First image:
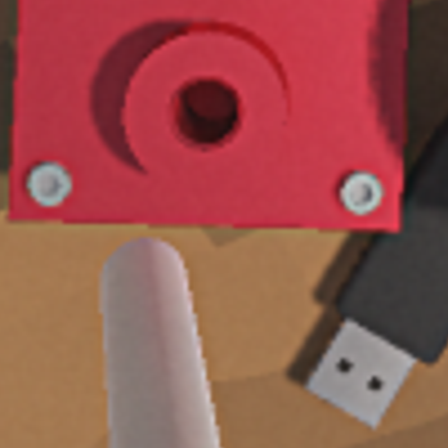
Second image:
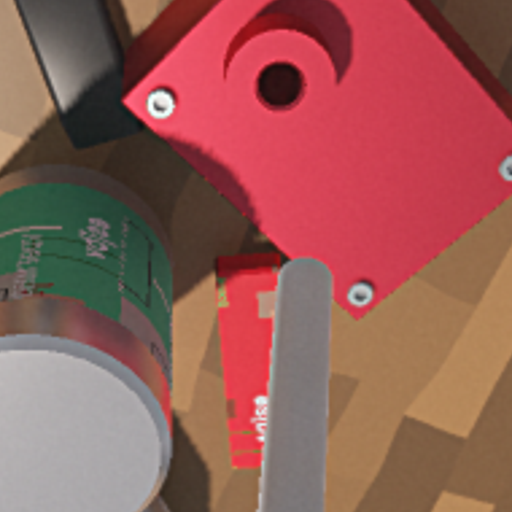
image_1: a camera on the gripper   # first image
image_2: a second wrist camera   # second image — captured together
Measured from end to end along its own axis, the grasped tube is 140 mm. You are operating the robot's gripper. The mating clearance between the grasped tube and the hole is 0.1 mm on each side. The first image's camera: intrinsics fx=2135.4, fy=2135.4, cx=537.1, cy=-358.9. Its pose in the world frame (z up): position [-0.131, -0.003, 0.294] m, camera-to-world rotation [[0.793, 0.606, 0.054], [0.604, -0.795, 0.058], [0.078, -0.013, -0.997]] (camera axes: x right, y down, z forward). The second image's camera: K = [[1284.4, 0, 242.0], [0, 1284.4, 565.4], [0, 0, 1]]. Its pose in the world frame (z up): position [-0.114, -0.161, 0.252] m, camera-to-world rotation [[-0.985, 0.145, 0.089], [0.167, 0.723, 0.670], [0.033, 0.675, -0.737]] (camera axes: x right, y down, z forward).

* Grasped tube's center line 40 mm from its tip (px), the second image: (293, 468)
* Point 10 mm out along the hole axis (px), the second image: (283, 108)
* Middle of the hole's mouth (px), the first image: (205, 113)
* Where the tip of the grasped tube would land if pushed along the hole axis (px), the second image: (278, 81)

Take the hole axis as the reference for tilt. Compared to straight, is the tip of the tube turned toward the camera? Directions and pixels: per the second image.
Yes

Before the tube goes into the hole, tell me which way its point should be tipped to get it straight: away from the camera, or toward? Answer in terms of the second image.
Away
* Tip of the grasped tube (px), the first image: (143, 280)
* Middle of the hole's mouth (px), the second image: (280, 86)
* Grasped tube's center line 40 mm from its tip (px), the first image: (161, 426)
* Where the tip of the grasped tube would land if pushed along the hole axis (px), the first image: (202, 120)
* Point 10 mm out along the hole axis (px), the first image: (199, 129)
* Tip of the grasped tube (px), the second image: (305, 280)

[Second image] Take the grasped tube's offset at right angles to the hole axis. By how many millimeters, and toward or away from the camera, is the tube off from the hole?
1.0 mm toward the camera.

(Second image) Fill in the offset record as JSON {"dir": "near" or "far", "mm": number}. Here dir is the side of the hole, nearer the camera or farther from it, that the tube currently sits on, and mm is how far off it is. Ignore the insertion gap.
{"dir": "near", "mm": 1.0}

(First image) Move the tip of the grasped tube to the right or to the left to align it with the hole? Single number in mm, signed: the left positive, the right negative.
-0.4
